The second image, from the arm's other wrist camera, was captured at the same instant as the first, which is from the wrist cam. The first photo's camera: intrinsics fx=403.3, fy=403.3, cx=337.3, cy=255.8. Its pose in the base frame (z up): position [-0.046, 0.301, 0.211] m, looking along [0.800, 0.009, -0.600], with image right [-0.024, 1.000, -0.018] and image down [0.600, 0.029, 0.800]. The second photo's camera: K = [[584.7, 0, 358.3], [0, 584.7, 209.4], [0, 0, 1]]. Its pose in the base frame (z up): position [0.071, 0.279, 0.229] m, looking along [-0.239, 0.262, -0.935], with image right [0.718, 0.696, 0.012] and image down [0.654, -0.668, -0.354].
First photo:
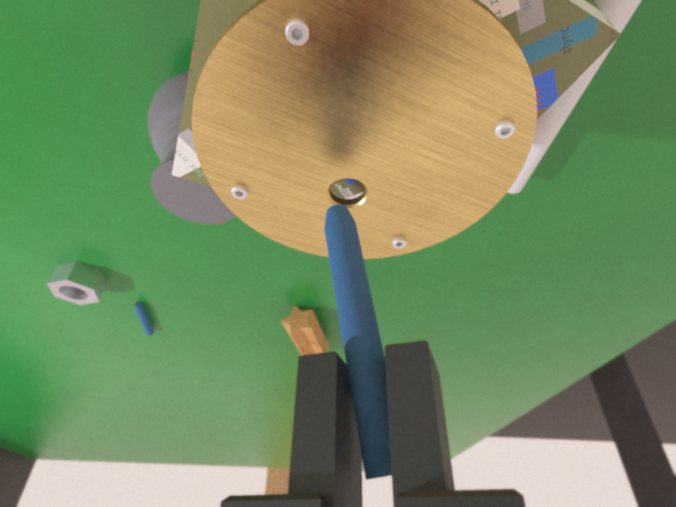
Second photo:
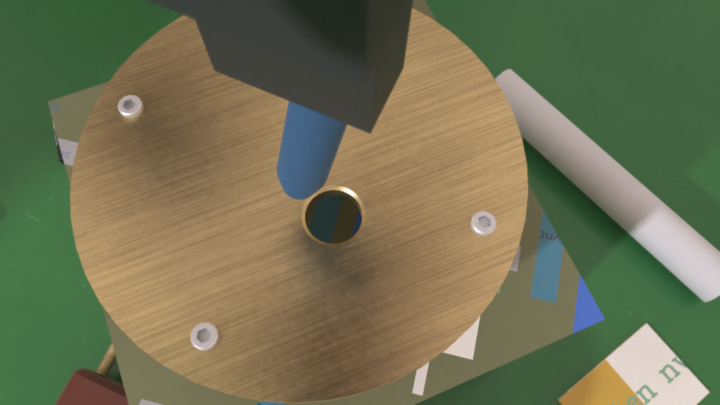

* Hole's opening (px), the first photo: [347, 193]
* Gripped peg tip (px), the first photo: [337, 211]
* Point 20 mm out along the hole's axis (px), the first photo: [347, 244]
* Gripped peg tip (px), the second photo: [298, 184]
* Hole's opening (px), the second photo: [333, 215]
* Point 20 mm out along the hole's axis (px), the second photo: [330, 173]
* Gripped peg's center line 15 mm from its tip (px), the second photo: [310, 142]
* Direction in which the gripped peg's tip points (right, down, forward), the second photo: [-0.21, 0.39, 0.90]
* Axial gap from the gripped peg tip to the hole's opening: 12 mm
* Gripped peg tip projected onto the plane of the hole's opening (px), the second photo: [304, 208]
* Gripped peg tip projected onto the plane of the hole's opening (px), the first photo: [337, 180]
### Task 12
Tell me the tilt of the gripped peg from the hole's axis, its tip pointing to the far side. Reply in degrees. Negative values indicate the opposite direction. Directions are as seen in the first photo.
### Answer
-7
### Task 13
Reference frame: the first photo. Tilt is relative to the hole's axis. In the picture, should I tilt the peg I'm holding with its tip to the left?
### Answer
No
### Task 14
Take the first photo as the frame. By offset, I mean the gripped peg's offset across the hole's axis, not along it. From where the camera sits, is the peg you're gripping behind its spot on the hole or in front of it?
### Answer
In front
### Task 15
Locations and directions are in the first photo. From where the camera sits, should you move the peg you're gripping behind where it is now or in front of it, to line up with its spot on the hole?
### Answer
Behind
